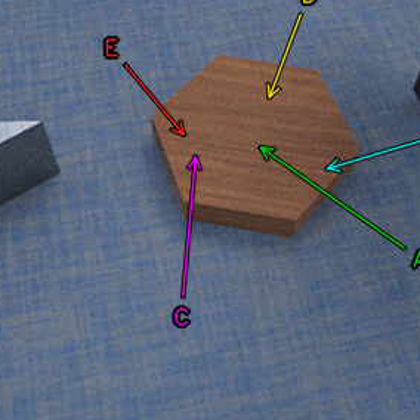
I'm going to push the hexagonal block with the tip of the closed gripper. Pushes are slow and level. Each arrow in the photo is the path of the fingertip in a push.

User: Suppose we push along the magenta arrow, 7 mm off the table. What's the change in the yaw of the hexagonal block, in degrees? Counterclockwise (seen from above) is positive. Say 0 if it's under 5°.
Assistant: -26
